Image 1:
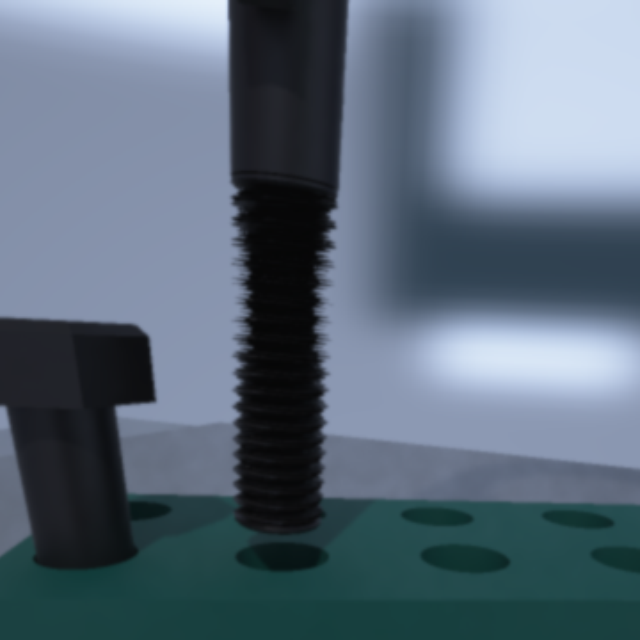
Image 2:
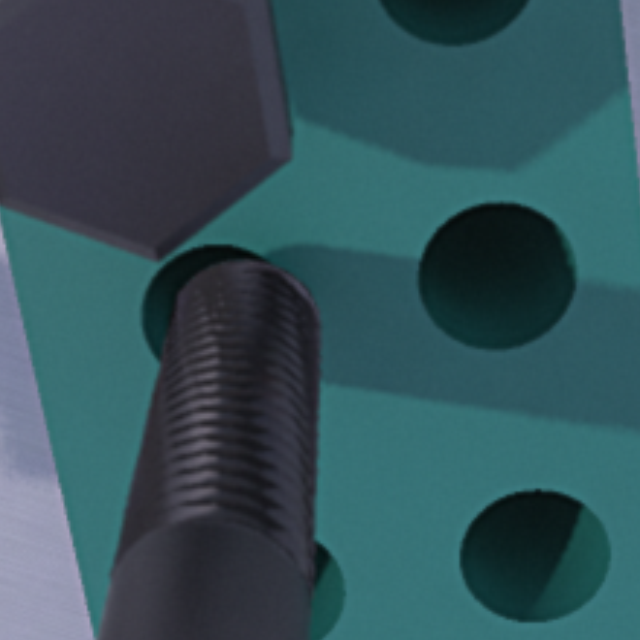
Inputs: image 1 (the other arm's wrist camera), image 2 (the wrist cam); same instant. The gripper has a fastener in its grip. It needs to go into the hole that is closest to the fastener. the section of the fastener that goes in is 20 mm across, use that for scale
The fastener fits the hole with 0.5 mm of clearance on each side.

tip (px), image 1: (278, 521)
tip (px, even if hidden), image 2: (246, 326)
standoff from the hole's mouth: 7 mm
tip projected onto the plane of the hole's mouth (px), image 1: (279, 550)
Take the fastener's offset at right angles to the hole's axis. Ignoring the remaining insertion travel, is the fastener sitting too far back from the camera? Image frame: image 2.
No.
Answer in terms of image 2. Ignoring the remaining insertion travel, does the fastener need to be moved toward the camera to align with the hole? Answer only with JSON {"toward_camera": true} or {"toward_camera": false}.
{"toward_camera": false}
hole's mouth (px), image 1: (282, 555)
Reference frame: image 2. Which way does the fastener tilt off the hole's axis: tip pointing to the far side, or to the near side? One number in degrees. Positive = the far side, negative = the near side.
-3
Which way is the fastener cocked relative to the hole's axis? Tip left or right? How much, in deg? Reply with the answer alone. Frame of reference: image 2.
right, 1°
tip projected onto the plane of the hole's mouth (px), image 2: (247, 307)
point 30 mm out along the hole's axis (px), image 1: (278, 415)
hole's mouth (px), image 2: (219, 318)
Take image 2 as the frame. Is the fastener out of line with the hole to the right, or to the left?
right
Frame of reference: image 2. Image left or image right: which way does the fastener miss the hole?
Image right
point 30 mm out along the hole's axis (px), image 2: (206, 414)
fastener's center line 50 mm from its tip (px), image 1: (283, 266)
